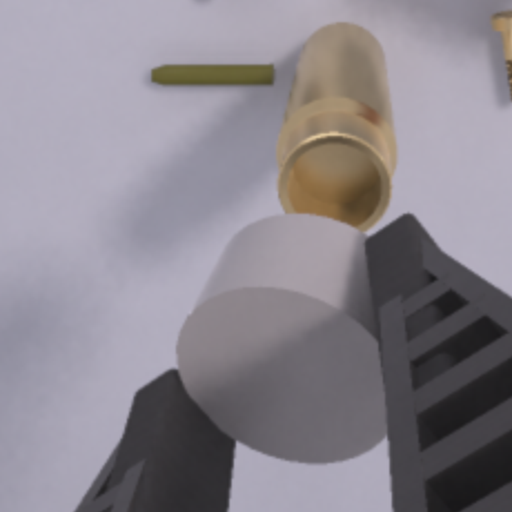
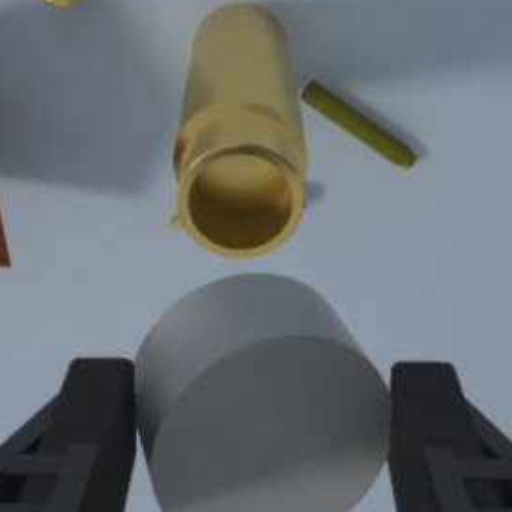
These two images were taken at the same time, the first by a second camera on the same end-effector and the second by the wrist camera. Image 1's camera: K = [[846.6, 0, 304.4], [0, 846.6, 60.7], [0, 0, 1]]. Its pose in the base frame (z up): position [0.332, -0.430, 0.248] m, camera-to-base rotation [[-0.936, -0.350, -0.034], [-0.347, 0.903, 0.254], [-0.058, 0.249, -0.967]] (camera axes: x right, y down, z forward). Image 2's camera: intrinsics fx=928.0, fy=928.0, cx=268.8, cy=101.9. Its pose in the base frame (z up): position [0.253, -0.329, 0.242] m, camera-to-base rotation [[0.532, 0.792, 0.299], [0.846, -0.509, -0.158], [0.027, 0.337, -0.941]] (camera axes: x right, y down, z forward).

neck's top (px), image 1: (334, 188)
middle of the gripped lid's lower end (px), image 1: (313, 298)
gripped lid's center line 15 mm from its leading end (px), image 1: (285, 376)
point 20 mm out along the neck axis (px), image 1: (331, 234)
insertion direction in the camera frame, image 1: [0.06, -0.25, 0.97]
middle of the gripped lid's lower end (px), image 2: (241, 373)
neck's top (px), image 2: (240, 203)
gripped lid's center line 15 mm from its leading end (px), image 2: (275, 445)
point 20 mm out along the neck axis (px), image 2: (240, 259)
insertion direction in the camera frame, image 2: [-0.03, -0.34, 0.94]
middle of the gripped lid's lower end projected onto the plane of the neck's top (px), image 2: (241, 217)
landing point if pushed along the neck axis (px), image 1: (324, 177)
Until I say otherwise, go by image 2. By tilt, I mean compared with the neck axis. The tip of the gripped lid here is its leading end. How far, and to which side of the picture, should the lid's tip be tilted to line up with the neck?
15° to the right
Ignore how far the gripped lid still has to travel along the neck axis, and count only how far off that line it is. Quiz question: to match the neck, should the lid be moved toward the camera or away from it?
Toward it
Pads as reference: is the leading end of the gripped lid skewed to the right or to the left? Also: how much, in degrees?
left, 17°
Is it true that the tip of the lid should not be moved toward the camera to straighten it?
No
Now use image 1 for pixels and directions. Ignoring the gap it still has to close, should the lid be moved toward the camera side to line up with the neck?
No
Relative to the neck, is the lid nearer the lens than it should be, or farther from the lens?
Nearer
